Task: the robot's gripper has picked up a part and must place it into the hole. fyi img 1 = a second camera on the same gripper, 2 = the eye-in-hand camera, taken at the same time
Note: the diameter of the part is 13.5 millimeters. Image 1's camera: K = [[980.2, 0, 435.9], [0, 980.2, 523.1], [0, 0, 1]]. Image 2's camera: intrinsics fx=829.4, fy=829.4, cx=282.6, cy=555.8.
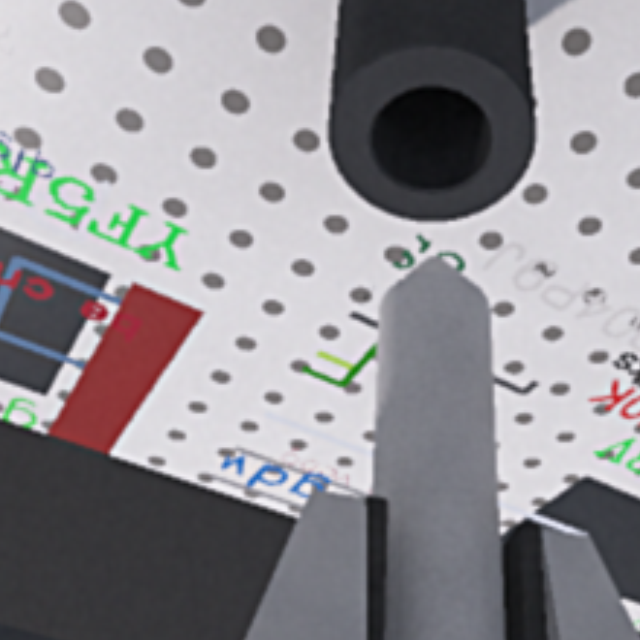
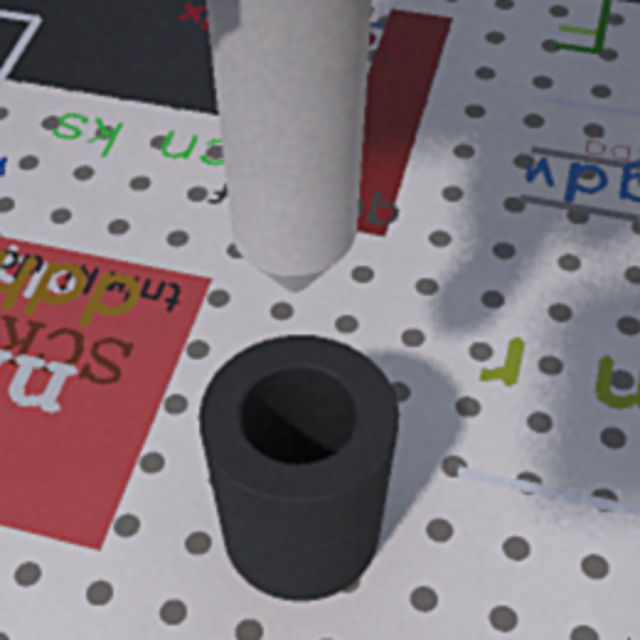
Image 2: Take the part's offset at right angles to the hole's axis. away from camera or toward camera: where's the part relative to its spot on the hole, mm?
away from camera, 1.1 mm
